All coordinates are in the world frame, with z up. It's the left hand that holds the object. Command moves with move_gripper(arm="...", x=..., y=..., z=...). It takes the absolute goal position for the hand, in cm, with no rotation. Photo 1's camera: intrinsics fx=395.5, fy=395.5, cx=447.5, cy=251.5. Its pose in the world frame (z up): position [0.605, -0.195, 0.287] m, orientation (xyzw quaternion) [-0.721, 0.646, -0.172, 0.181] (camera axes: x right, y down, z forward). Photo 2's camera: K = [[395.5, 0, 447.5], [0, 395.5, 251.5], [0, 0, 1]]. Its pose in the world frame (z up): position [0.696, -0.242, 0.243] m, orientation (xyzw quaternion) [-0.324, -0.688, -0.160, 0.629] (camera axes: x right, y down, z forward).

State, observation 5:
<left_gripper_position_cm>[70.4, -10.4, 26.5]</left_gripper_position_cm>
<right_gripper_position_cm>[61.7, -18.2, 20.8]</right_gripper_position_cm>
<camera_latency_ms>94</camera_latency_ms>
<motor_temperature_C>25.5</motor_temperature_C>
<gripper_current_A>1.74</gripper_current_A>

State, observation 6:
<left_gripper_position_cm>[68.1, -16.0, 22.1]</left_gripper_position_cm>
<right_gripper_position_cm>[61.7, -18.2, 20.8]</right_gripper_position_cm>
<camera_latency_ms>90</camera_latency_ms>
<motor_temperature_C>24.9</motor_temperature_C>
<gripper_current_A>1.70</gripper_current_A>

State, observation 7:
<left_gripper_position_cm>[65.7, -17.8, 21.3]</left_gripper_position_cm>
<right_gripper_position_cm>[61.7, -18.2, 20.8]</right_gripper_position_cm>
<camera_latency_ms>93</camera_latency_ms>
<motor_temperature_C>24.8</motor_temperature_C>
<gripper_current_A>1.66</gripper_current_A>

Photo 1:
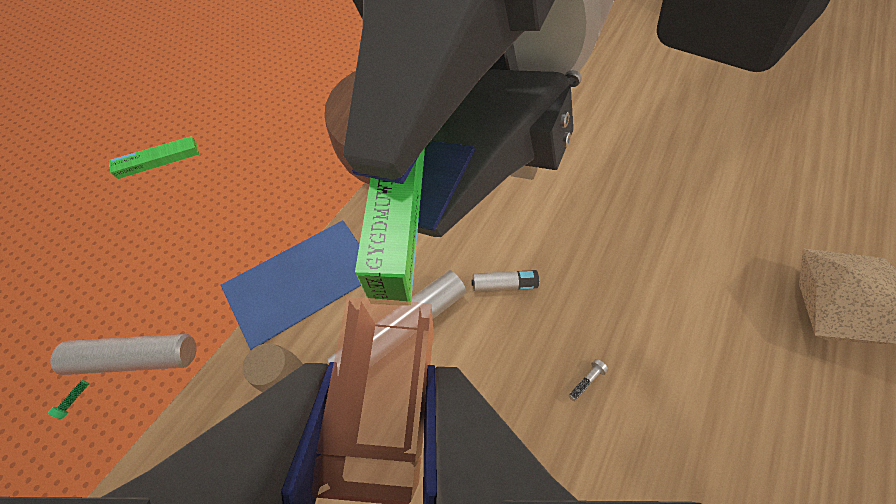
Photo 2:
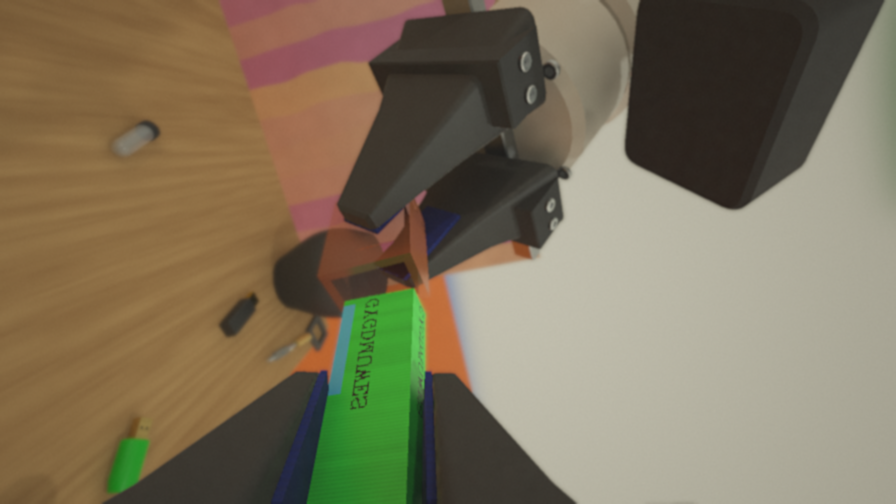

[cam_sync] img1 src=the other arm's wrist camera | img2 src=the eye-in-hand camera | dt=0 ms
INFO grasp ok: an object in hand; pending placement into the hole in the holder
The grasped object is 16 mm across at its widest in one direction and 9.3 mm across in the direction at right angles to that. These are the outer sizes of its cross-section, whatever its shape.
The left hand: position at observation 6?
[68.1, -16.0, 22.1]

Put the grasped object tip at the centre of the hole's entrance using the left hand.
move_gripper(arm="left", x=65.3, y=-18.1, z=21.1)

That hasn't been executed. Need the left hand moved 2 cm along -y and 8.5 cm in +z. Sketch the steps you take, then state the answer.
Now at [65.7, -17.8, 21.3]
Move by [0.0, -2.0, 8.5]
x: 65.7 + 0.0 = 65.7
y: -17.8 - 2.0 = -19.8
z: 21.3 + 8.5 = 29.8
Final answer: move_gripper(arm="left", x=65.7, y=-19.8, z=29.8)
